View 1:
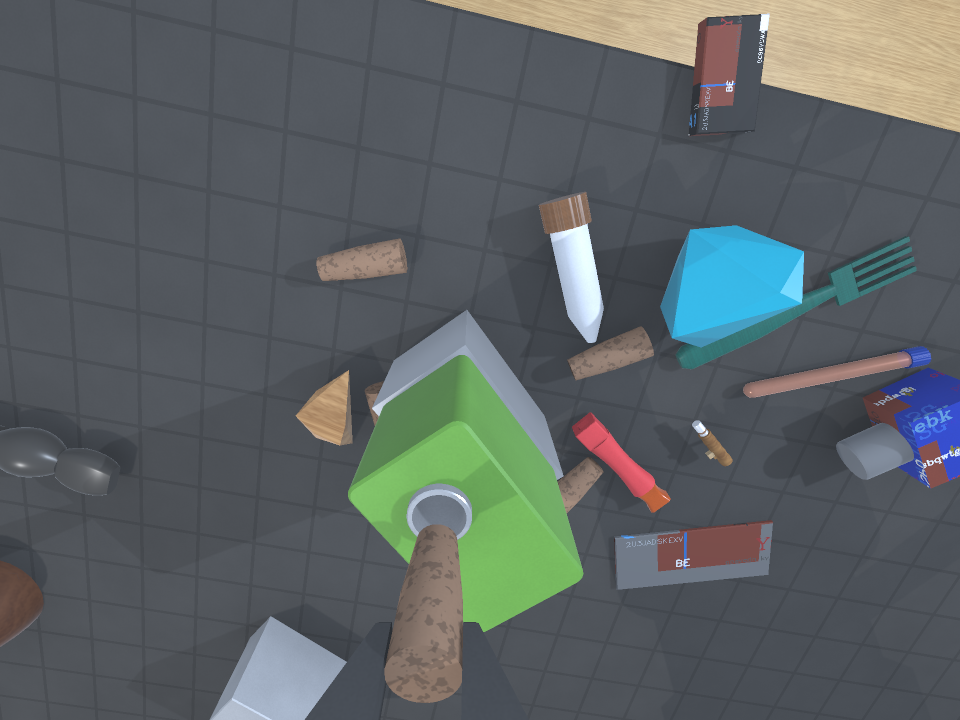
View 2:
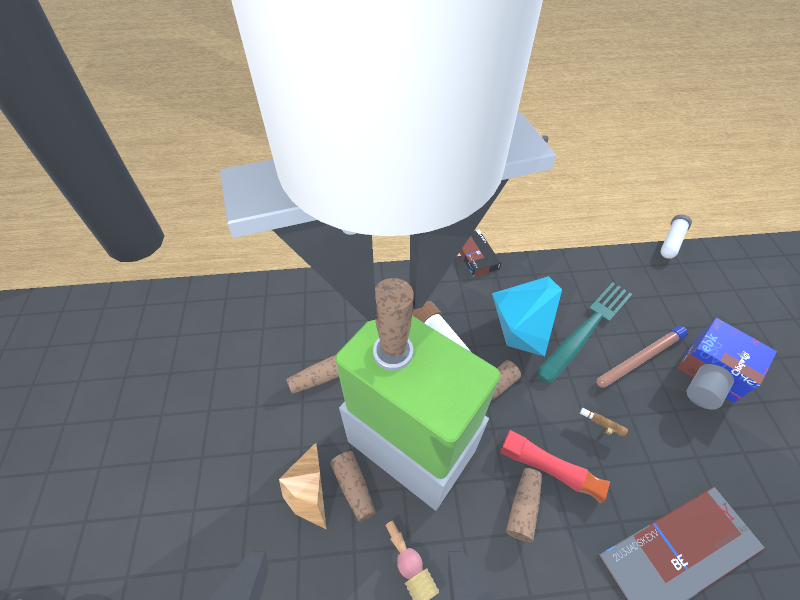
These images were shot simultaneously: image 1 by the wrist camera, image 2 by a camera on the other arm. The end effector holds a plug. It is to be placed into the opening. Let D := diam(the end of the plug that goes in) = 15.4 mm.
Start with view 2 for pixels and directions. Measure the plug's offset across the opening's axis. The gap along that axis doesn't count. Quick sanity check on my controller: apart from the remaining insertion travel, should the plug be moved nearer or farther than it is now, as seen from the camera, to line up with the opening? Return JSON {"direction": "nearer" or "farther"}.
{"direction": "farther"}
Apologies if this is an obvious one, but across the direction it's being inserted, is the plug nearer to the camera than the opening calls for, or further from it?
nearer
